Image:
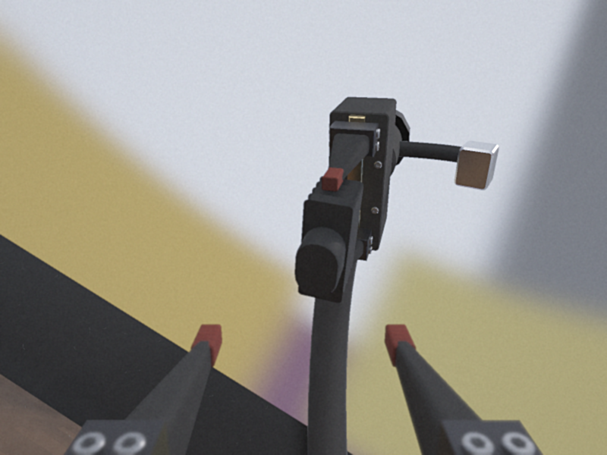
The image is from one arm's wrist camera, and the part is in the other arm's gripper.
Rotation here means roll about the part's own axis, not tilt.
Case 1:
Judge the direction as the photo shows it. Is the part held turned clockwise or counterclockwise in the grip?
clockwise
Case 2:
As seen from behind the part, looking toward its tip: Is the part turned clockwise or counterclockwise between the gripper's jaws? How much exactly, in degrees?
counterclockwise, 5°
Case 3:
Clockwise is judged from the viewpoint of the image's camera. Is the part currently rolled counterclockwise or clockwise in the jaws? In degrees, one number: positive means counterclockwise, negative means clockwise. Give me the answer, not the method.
-5
